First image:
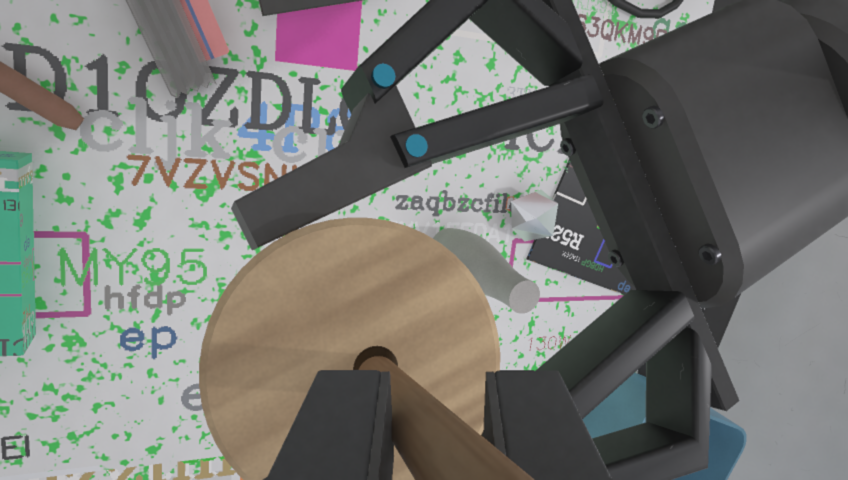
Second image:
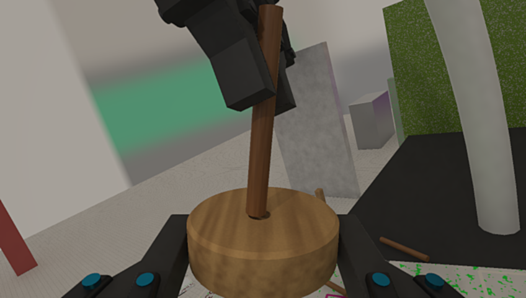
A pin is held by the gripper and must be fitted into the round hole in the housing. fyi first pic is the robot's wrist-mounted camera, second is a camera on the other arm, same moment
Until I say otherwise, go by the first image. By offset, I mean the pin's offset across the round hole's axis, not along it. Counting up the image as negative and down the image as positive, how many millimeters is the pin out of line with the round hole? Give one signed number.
+1.4 mm
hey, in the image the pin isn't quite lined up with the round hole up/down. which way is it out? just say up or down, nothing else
down
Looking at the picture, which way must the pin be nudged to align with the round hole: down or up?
Up
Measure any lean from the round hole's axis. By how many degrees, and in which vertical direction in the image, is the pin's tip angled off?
5° down
